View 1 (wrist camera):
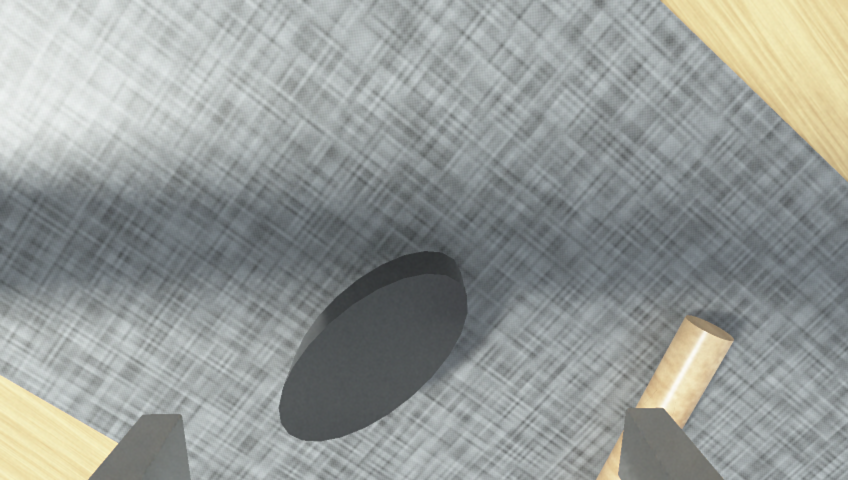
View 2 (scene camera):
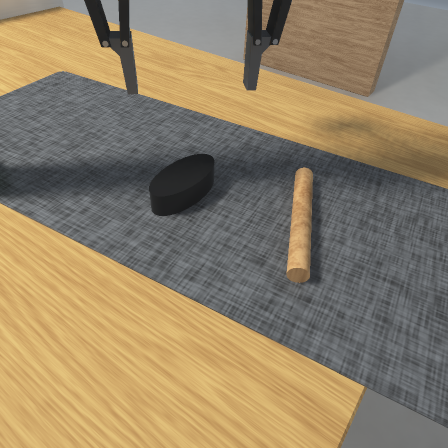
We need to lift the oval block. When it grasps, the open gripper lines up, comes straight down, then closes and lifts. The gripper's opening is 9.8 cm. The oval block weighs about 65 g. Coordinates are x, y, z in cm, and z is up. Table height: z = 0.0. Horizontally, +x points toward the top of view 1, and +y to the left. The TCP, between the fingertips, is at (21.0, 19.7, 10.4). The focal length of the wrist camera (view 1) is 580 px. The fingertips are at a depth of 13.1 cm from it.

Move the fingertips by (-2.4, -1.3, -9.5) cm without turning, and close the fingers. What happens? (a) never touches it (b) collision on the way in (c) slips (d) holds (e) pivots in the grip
b
